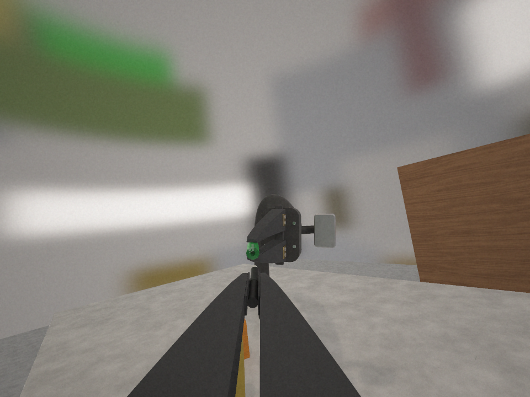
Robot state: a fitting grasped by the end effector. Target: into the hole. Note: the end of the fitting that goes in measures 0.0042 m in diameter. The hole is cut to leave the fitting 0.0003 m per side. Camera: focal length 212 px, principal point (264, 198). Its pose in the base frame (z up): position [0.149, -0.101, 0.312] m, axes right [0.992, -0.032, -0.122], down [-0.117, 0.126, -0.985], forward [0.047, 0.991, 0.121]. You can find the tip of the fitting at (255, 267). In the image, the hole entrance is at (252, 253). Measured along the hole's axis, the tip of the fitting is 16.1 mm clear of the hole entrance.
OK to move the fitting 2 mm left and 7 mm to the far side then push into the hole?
No. That move goes the wrong way. Shift the fitting 2 mm left and 7 mm to the near side. Then guide it straight in.
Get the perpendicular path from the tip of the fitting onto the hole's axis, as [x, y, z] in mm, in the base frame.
[-1.1, -1.2, 7.2]
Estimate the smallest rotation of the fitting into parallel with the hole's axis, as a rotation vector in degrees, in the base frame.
[0, 0, 2]
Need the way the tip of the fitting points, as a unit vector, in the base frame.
[0.03, 0.98, 0.17]
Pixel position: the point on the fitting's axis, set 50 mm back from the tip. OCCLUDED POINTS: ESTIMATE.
(252, 300)
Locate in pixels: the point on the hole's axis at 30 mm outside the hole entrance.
(252, 265)
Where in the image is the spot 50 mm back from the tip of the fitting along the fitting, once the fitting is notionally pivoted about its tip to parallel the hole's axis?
(255, 299)
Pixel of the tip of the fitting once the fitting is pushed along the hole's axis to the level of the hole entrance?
(254, 261)
